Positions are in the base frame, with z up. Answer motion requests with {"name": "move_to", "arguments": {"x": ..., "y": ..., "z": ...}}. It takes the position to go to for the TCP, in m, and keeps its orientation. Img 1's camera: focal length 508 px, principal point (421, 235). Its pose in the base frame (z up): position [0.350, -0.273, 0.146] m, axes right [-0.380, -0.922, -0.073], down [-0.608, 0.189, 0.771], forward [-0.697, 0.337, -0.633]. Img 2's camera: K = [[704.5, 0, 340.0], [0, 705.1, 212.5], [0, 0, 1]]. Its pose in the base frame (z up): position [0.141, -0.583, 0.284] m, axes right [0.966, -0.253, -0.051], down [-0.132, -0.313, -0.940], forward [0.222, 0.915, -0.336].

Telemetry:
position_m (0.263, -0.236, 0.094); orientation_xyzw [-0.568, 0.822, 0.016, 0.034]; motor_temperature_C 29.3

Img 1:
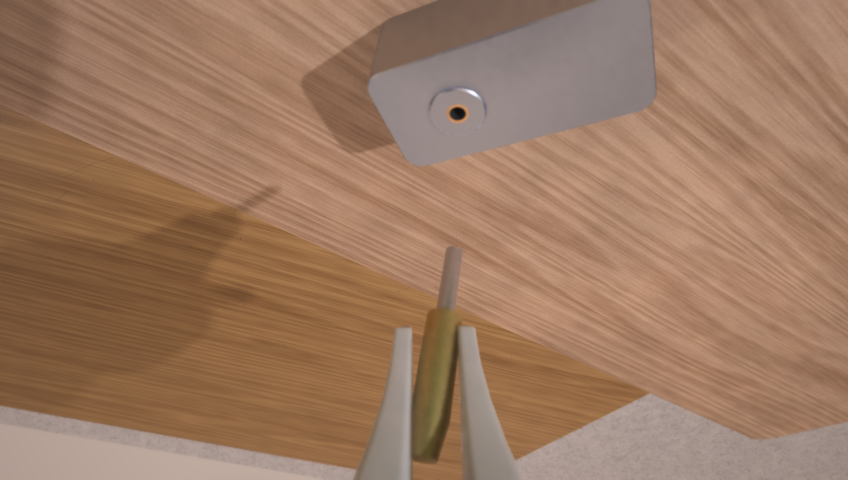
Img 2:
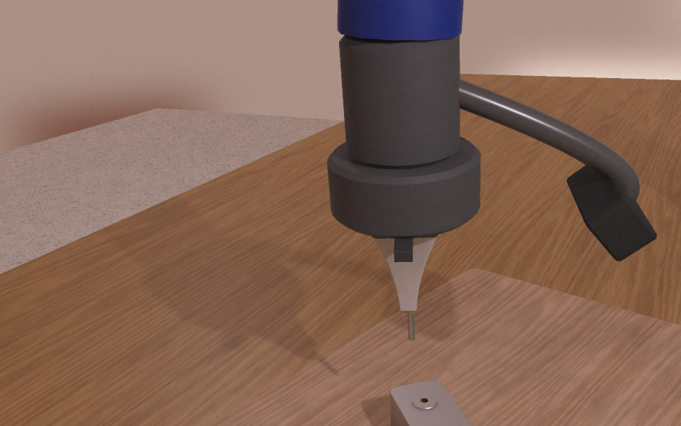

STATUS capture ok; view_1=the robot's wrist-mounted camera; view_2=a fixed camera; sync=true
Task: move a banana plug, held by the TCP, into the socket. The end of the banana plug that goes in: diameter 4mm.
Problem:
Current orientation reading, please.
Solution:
[-0.568, 0.822, 0.016, 0.034]

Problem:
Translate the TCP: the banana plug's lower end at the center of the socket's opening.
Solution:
{"name": "move_to", "arguments": {"x": 0.270, "y": -0.238, "z": 0.052}}

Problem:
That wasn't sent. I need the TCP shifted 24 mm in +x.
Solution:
{"name": "move_to", "arguments": {"x": 0.287, "y": -0.236, "z": 0.094}}
